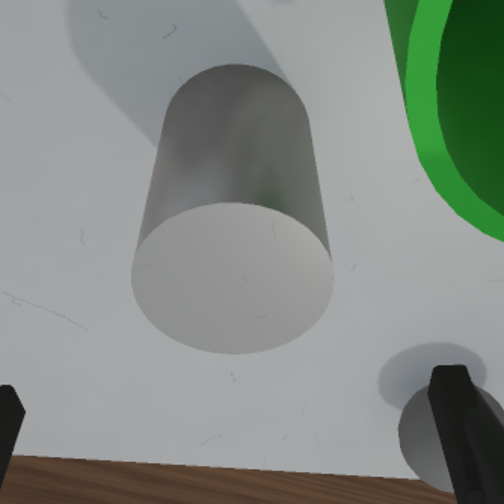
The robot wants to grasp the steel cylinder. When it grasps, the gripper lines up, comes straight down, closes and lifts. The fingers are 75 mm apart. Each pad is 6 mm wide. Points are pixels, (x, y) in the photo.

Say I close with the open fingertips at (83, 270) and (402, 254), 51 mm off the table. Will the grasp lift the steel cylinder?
Yes
